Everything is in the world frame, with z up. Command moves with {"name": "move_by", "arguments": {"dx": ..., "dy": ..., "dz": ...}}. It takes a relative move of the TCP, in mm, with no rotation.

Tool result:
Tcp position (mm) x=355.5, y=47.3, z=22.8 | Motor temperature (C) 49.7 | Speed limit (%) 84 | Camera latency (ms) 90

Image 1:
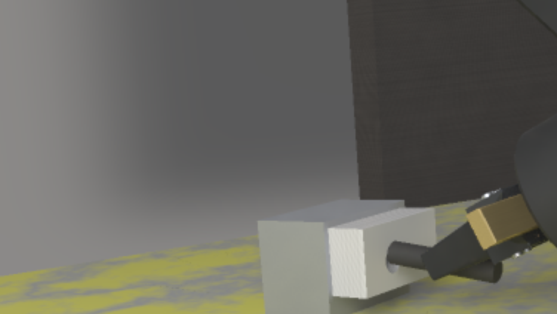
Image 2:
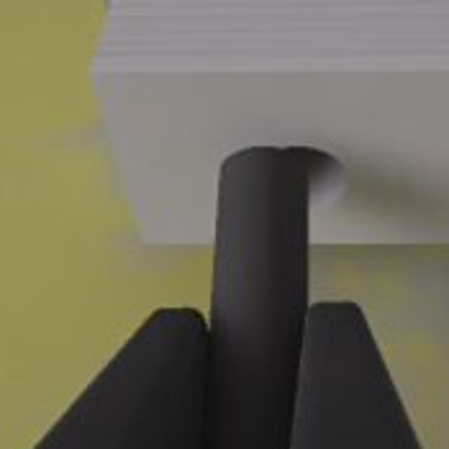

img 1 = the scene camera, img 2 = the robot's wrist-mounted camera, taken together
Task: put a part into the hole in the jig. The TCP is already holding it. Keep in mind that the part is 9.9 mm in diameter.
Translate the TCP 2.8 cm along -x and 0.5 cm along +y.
{"name": "move_by", "arguments": {"dx": -28.0, "dy": 5.0, "dz": 0.0}}
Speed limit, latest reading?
84%
